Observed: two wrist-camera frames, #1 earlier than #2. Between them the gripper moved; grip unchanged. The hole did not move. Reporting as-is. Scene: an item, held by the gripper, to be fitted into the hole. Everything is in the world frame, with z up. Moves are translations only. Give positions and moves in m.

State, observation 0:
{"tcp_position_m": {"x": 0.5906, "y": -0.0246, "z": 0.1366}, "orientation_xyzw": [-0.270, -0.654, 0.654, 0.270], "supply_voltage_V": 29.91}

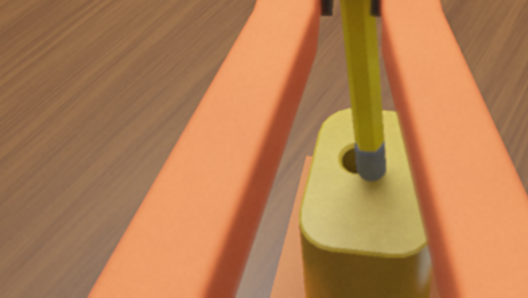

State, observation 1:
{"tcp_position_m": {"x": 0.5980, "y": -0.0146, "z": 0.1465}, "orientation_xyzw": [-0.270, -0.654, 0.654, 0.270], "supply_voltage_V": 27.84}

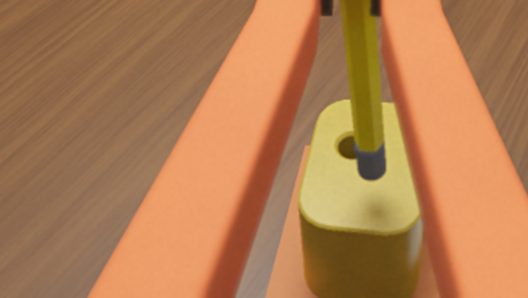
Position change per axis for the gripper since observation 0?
{"x": 0.0074, "y": 0.0100, "z": 0.0099}
